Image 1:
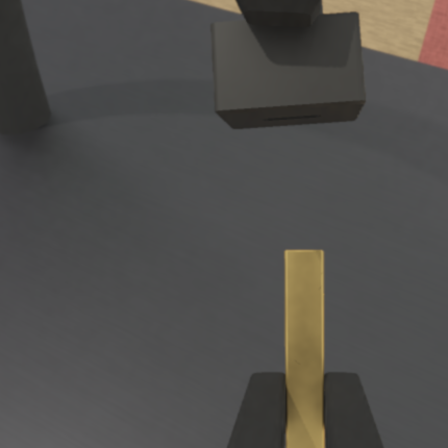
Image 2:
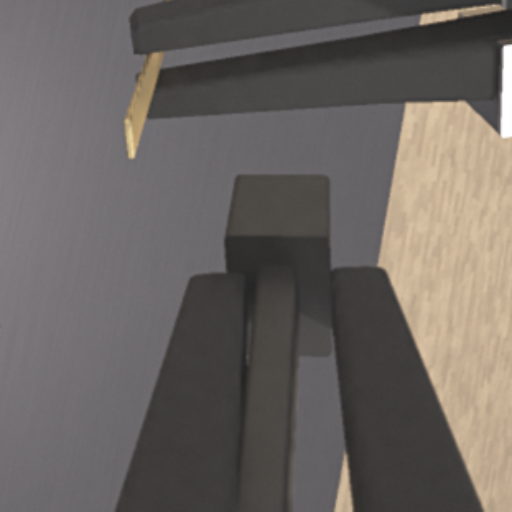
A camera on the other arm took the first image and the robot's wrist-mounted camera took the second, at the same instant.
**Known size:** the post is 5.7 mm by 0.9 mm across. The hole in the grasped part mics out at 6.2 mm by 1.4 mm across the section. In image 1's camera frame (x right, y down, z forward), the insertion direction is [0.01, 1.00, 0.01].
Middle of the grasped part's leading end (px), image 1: [292, 117]
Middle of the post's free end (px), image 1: [304, 250]
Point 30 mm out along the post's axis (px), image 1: [302, 46]
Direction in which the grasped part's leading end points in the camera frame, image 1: [0.07, 0.99, -0.08]
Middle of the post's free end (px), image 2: [128, 140]
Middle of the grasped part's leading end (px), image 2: [284, 230]
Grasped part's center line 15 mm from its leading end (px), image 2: [275, 353]
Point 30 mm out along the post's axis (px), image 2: [70, 324]
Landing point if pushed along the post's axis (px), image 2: [280, 139]
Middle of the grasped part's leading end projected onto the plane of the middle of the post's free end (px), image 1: [293, 283]
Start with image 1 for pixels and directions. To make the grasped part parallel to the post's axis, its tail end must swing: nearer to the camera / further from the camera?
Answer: Nearer
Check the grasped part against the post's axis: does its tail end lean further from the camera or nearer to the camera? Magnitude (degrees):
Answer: 5.0° further
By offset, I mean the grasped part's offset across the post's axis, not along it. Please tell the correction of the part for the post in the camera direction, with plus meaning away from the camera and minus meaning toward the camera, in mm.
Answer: +19.5 mm
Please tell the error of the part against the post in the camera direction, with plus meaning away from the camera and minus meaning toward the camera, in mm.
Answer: -19.5 mm
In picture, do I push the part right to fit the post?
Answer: Yes
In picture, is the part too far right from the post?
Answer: No
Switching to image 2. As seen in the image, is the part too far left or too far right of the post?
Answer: Too far right
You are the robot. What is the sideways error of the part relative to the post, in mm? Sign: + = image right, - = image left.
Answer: +19.4 mm
